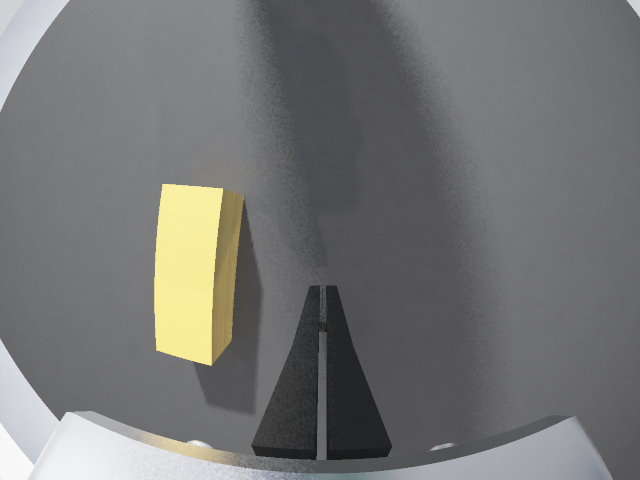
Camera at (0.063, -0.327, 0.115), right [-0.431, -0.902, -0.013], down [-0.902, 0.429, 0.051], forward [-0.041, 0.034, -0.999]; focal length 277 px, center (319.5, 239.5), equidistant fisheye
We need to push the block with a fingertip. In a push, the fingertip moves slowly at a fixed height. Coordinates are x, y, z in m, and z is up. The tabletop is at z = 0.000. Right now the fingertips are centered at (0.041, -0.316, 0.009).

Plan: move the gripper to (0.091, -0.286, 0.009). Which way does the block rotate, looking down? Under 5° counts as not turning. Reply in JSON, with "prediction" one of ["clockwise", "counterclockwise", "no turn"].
{"prediction": "counterclockwise"}

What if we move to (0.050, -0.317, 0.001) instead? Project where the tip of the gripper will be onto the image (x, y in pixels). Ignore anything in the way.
(316, 264)

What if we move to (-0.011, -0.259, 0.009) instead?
(261, 426)
